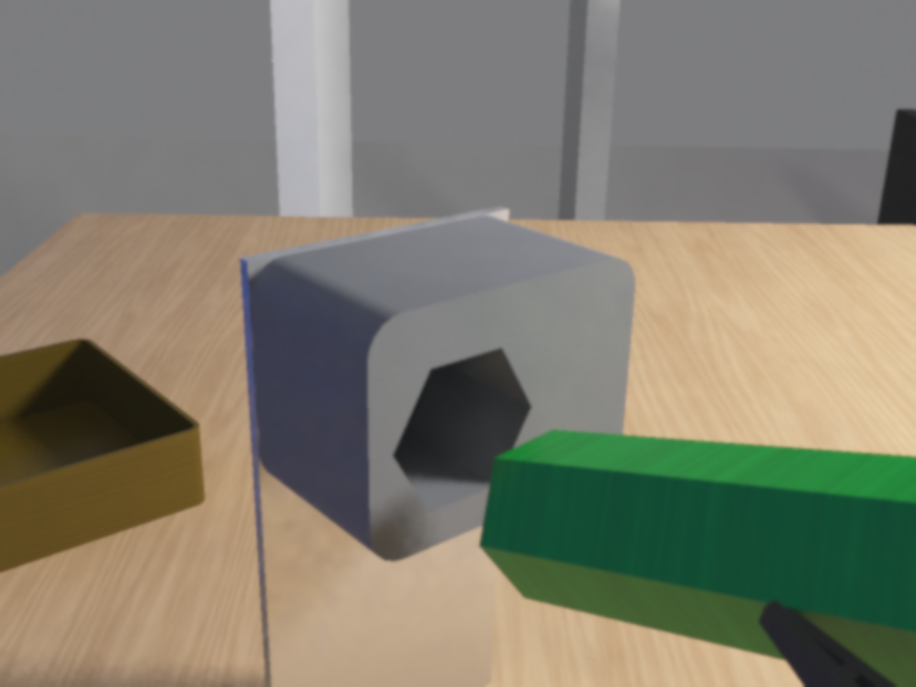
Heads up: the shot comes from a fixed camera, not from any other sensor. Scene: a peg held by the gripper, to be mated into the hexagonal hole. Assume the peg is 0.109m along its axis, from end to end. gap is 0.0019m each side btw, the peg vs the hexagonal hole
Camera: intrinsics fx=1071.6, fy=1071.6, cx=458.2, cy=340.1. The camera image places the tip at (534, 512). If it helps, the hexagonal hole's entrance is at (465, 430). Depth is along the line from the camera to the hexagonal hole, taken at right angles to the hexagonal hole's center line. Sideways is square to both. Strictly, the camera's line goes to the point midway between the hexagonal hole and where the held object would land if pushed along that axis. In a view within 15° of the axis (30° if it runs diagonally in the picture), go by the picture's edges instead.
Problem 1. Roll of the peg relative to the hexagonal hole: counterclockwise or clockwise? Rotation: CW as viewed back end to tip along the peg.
Counterclockwise
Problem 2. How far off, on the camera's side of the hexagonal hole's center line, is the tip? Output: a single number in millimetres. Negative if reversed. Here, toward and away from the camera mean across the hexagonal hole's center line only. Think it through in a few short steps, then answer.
Tip at (534, 512), hexagonal hole at (465, 430)
Gap along the axis ≈ 23.1 mm
Pushed straight in, it lands at (474, 475)
Its miss has a component of 30.1 px away from the camera
Scale that way ≈ 2.62 px/mm
Offset = 30.1 / 2.62 = 11.5 mm
Answer: -11.5
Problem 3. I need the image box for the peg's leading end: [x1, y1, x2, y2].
[481, 437, 583, 587]
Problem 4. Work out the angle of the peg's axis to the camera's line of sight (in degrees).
47
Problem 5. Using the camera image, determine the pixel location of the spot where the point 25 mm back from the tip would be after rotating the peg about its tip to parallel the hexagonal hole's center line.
(609, 557)
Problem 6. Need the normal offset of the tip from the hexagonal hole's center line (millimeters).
14.6
